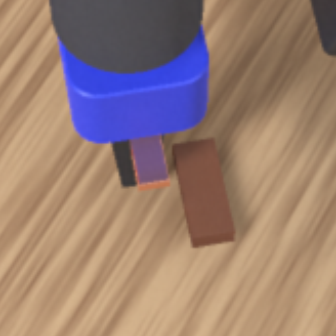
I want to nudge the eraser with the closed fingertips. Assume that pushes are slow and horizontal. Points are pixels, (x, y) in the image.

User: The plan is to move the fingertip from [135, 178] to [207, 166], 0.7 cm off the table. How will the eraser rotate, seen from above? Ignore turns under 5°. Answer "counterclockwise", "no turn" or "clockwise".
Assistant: clockwise
